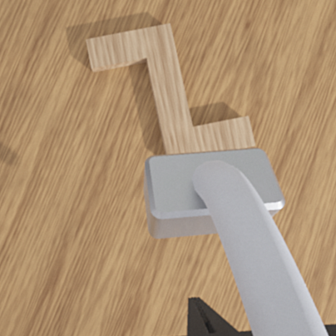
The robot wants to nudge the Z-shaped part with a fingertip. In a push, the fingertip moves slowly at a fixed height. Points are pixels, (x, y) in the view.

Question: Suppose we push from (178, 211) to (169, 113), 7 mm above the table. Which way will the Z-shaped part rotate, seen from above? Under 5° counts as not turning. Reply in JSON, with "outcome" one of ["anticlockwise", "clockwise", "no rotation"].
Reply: {"outcome": "no rotation"}
